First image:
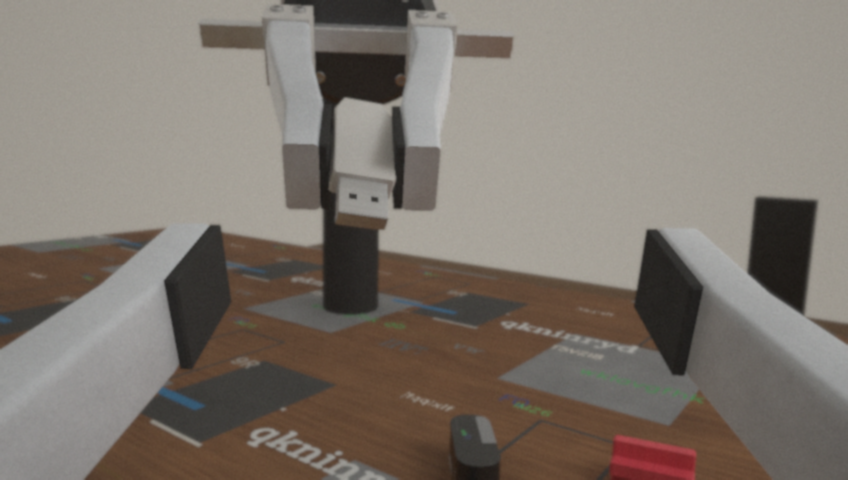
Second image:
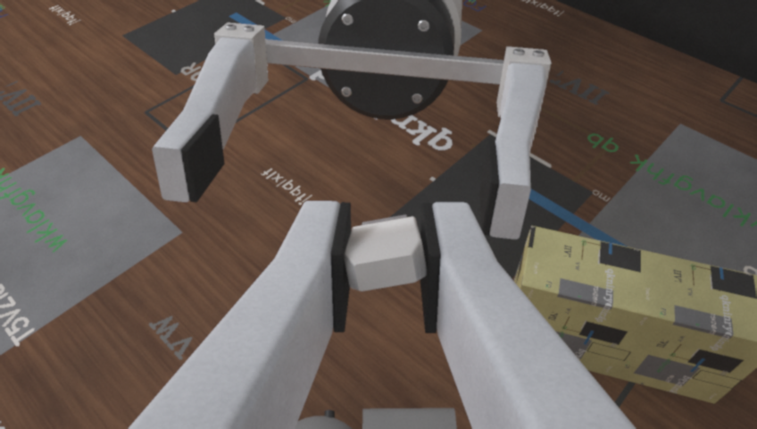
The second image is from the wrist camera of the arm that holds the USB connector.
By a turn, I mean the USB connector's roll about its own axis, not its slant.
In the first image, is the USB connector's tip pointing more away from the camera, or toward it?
Toward
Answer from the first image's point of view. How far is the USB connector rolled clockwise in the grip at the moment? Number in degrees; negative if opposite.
11
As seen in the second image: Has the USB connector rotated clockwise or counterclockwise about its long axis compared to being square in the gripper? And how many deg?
Counterclockwise, 11°
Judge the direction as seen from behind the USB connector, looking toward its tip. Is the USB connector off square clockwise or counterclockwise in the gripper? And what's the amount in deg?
Counterclockwise, 11°
